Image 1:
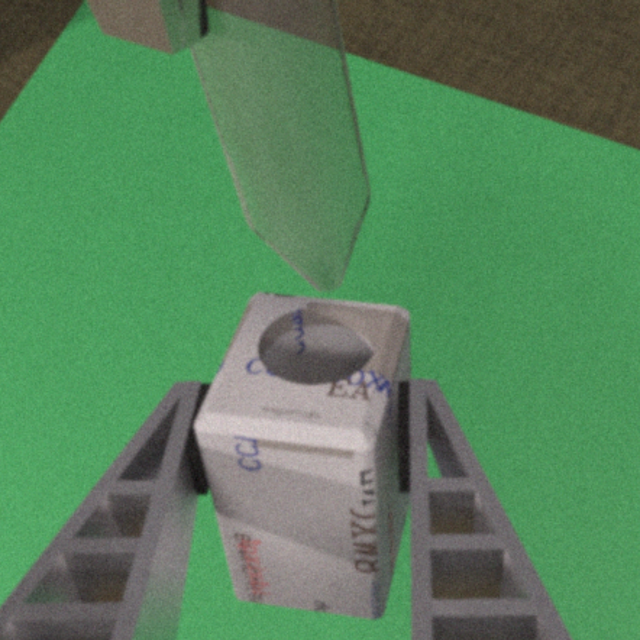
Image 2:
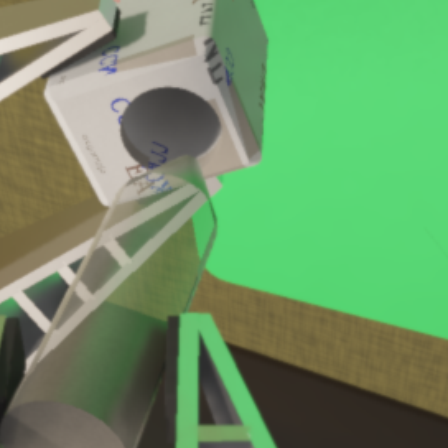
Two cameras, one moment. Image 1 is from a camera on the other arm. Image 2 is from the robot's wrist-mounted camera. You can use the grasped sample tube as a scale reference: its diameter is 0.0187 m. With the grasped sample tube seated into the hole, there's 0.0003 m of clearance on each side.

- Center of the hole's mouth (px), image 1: (316, 344)
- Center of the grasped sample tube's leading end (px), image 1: (328, 281)
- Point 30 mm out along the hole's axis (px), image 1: (299, 186)
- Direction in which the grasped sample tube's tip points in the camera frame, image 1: [0.11, 0.58, 0.81]
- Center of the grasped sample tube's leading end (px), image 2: (188, 166)
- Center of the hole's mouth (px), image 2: (170, 132)
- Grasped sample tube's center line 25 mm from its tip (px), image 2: (152, 247)
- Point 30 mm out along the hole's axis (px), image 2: (155, 229)
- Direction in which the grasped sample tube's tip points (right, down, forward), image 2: [0.24, -0.68, 0.69]
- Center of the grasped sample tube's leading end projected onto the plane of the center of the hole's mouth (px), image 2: (192, 134)
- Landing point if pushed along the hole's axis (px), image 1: (332, 330)
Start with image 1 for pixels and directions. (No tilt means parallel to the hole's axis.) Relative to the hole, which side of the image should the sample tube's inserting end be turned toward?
Left
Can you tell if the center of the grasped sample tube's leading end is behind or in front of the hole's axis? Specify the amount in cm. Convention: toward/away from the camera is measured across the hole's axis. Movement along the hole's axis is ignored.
0.3 cm behind
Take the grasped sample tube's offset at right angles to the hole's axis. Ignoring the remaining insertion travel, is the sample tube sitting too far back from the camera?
Yes.
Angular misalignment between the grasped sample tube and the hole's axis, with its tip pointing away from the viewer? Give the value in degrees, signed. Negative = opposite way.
7.1
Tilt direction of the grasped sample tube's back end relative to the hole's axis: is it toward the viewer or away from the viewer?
Toward
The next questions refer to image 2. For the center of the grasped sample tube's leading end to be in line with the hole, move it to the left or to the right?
Left
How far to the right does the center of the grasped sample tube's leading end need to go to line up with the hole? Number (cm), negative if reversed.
-0.4
